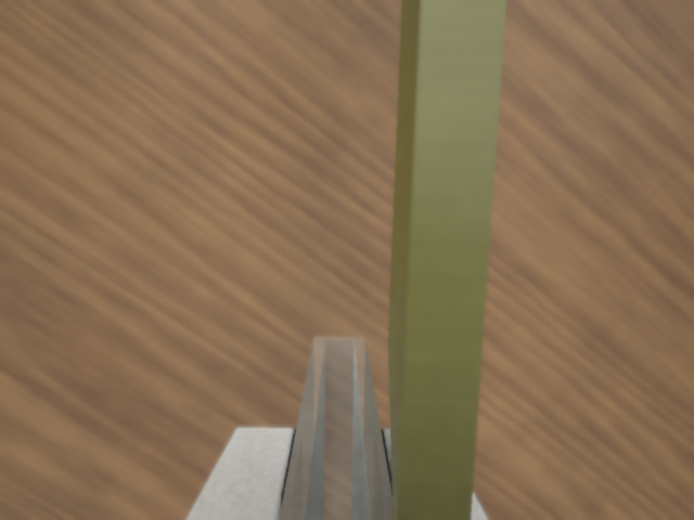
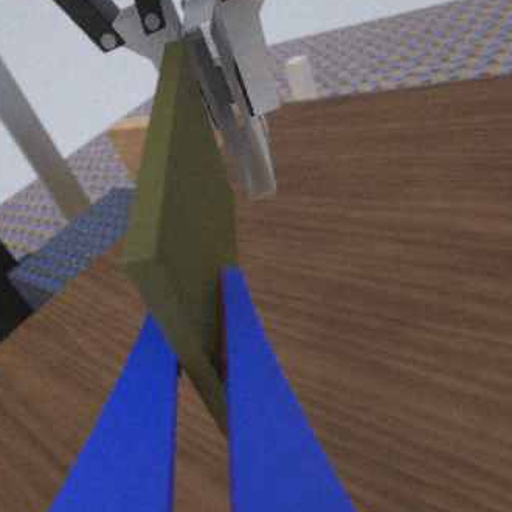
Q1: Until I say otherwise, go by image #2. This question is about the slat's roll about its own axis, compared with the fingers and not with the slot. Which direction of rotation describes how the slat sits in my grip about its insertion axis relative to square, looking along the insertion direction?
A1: Counterclockwise
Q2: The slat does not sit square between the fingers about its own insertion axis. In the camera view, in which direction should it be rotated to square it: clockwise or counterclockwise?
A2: Clockwise
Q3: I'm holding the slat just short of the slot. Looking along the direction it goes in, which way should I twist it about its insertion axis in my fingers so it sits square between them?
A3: Clockwise
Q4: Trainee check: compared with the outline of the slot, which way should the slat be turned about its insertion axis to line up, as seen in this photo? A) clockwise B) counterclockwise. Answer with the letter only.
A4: B
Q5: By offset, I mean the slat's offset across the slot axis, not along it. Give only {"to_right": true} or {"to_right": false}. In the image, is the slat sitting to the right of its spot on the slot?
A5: {"to_right": false}
